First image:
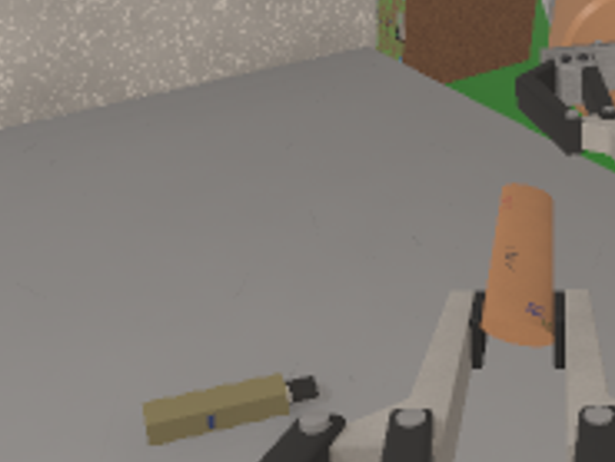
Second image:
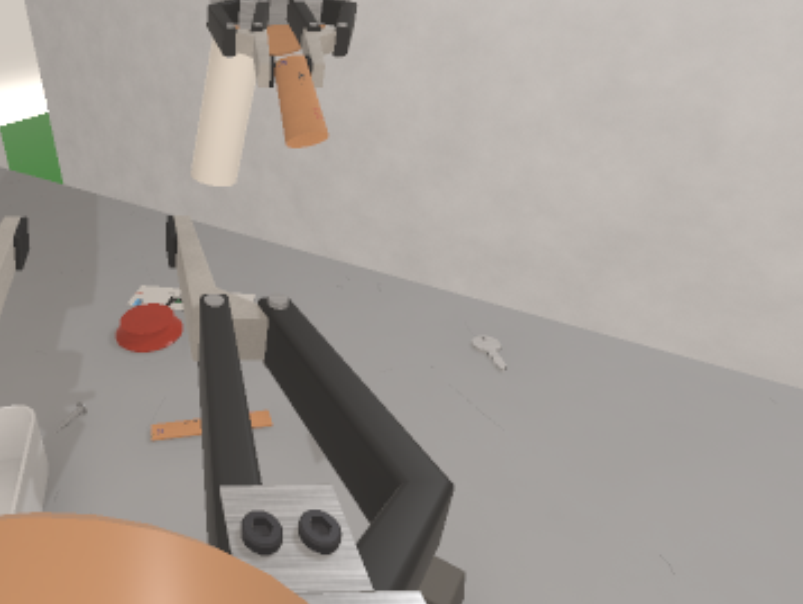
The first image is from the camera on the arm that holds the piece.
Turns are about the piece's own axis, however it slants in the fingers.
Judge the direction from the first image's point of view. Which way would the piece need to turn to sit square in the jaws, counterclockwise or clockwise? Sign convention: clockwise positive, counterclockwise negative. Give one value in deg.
-16

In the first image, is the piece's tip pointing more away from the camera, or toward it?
away

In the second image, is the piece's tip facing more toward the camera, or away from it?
toward

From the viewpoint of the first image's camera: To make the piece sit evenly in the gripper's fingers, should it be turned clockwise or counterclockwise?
counterclockwise
